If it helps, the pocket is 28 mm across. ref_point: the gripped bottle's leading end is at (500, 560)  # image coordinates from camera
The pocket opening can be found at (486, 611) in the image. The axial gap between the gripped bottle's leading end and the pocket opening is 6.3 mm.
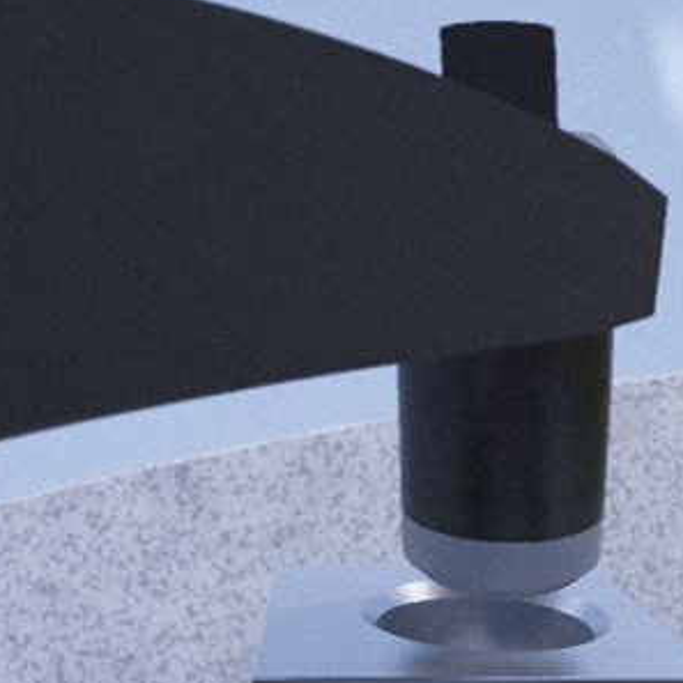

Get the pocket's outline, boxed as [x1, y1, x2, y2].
[376, 583, 595, 646]
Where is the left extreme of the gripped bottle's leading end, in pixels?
(418, 557)
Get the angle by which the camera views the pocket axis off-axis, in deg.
74
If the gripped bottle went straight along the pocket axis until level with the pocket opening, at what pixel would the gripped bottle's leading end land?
(498, 608)
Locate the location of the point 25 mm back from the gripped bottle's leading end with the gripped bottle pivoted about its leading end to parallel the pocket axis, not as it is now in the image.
(508, 361)
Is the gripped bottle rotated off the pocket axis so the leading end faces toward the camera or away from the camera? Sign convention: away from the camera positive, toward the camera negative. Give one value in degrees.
12
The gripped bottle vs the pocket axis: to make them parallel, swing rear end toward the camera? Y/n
no
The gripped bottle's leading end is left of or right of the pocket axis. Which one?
right
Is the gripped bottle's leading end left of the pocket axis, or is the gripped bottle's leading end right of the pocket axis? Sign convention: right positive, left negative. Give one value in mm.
1.5
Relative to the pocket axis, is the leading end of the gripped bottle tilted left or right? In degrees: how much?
1 degree right
